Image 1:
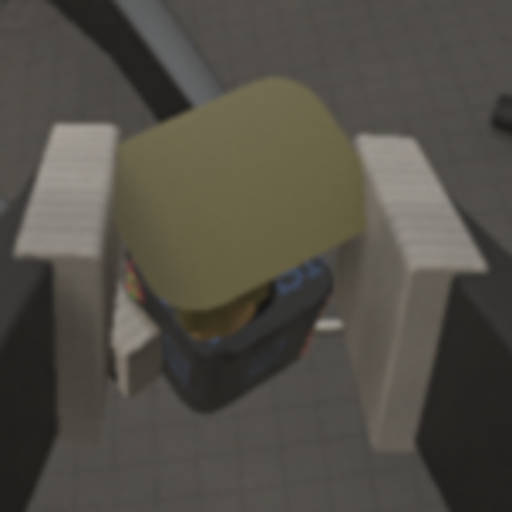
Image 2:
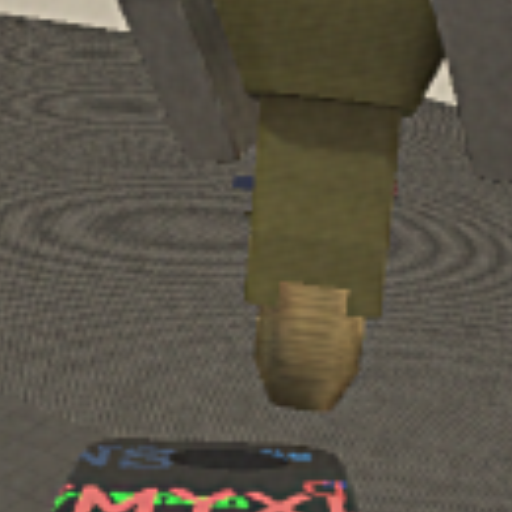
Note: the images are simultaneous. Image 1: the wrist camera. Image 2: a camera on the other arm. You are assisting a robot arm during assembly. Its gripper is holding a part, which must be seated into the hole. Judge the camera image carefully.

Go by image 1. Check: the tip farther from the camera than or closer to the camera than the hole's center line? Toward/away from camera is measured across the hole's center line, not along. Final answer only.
Closer

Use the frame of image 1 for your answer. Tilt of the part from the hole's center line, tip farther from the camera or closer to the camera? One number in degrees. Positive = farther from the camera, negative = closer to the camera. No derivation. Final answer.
3

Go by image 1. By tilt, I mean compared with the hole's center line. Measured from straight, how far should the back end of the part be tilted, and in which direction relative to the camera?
3°, away from the camera

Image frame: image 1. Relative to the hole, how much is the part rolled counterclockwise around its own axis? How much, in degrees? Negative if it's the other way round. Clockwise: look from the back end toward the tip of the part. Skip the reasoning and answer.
-6

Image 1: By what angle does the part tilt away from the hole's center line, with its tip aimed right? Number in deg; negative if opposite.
1

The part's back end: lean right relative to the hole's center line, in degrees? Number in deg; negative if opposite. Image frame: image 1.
-1

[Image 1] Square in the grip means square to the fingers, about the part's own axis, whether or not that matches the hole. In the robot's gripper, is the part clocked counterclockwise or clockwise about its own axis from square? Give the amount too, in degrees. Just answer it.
Counterclockwise, 30°
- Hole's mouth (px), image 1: (243, 299)
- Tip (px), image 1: (219, 325)
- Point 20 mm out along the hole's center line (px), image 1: (255, 249)
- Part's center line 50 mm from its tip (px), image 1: (237, 193)
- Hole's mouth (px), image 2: (228, 459)
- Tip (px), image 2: (301, 407)
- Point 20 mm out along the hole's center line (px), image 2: (234, 287)
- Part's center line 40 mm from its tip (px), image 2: (334, 67)
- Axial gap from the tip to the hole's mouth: 5.8 mm
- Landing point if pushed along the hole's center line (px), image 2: (298, 454)
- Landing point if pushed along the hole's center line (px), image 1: (217, 338)
